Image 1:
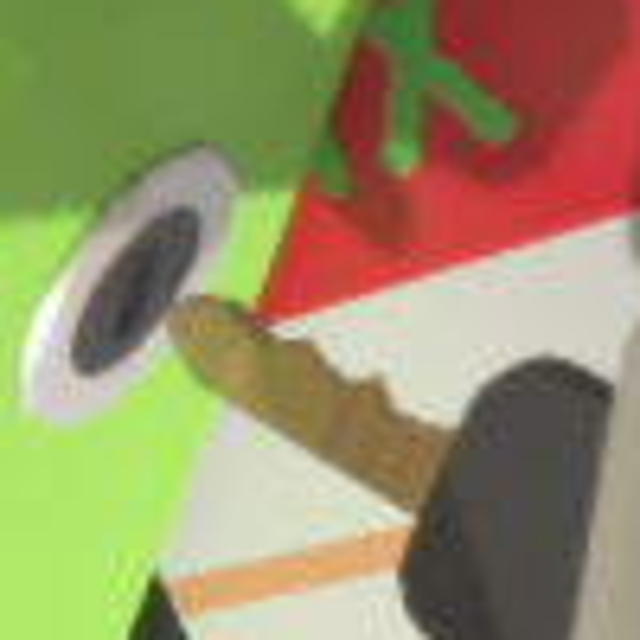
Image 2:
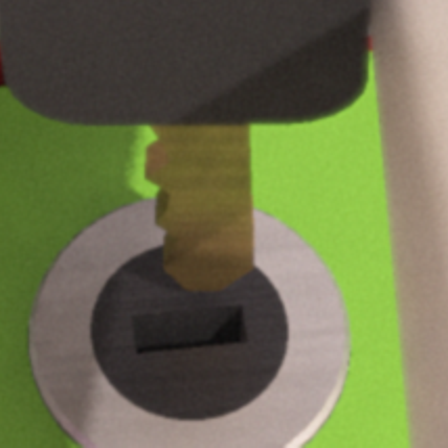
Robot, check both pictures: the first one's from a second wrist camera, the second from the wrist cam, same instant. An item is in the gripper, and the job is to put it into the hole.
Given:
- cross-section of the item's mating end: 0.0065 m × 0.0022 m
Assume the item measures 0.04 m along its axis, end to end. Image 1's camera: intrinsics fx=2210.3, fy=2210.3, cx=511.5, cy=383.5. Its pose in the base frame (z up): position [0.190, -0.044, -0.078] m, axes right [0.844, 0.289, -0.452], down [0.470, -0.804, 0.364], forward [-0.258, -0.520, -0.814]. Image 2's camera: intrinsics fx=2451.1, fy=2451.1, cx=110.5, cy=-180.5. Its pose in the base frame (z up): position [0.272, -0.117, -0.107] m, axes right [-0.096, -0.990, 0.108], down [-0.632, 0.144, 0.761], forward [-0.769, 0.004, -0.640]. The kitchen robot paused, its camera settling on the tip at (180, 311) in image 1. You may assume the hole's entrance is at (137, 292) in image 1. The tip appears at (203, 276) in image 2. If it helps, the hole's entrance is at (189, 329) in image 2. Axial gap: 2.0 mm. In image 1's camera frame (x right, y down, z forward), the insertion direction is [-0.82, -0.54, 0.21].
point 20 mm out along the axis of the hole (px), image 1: (397, 468)
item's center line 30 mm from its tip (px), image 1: (582, 554)
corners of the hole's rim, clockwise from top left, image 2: (131, 316), (241, 304), (248, 342), (136, 354)
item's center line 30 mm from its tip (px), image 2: (182, 1)
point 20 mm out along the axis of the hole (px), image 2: (194, 159)
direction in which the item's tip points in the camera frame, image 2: [0.07, 0.63, 0.77]
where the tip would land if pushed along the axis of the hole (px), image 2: (203, 291)
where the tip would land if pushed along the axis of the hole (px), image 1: (155, 294)
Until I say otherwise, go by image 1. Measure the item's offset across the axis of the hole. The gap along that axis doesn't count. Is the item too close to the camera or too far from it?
Too far
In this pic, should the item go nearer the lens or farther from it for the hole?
Nearer
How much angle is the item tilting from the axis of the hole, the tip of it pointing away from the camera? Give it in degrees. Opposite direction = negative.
2
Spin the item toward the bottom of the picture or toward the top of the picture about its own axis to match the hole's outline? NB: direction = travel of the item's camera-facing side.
down
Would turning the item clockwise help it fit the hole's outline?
No.
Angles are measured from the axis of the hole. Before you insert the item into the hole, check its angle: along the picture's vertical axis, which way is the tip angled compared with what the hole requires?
Down
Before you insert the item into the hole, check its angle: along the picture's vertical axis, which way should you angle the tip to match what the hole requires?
Up
